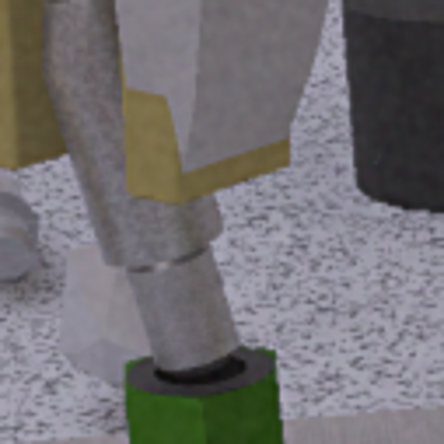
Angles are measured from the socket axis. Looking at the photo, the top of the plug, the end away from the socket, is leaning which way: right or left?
left

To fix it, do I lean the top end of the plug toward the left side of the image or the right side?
Right side
